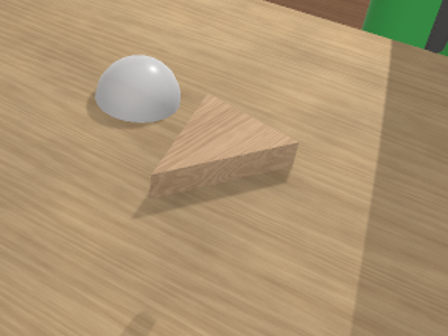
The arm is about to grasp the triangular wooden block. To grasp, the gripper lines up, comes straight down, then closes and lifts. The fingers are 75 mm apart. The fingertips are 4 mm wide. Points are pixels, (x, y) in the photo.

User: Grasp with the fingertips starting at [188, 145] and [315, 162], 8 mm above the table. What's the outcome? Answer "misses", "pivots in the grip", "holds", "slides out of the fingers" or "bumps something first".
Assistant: bumps something first
